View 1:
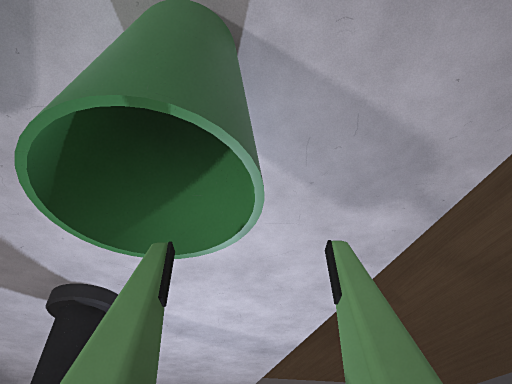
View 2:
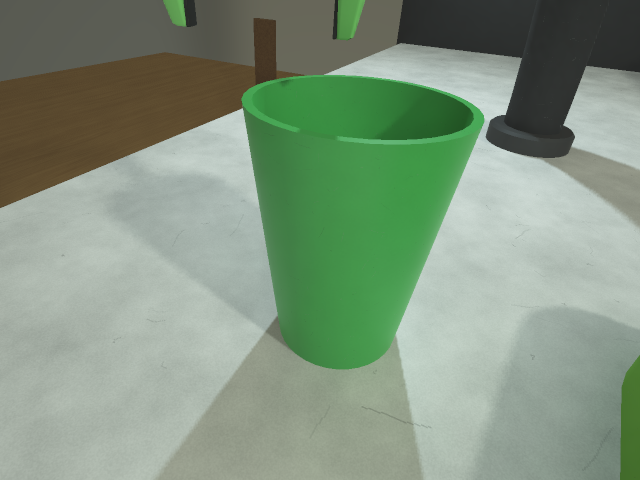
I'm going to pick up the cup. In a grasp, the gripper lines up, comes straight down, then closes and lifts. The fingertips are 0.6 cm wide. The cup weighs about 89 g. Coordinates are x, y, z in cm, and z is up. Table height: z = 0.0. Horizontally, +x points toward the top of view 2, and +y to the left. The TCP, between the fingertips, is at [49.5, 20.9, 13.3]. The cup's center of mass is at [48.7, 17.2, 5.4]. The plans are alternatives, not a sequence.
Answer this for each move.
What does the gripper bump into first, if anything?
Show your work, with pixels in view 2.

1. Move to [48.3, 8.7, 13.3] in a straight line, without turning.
Path of the gripper's tip: [262, 32] to [623, 59]
Height above the table: 13.3 cm to 13.3 cm
Nothing is in the way.
Answer: Nothing

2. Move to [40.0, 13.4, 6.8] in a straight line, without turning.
Path of the gripper's tip: [262, 32] to [523, 390]
Height above the table: 13.3 cm to 6.8 cm
After 4.2 cm, a finger hits the cup at [249, 106].
Answer: The cup

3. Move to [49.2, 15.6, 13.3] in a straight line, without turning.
Path of the gripper's tip: [262, 32] to [414, 42]
Height above the table: 13.3 cm to 13.3 cm
Nothing is in the way.
Answer: Nothing

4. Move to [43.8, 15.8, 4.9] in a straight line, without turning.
Path of the gripper's tip: [262, 32] to [391, 326]
Height above the table: 13.3 cm to 4.9 cm
After 4.2 cm, a finger hits the cup at [241, 98].
Answer: The cup

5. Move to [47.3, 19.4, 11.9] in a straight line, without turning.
Path of the gripper's tip: [262, 32] to [300, 91]
Height above the table: 13.3 cm to 11.9 cm
Nothing is in the way.
Answer: Nothing
